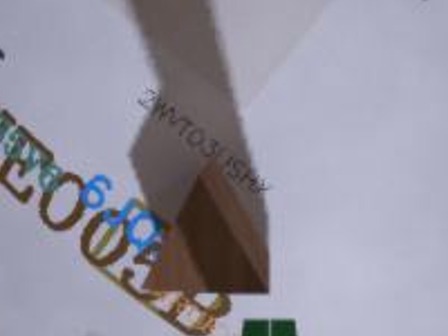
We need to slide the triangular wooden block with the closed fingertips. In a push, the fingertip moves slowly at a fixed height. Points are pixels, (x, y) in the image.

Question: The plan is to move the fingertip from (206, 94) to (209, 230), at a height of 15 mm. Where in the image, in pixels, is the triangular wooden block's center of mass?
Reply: (209, 236)

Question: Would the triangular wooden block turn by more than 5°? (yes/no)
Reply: no
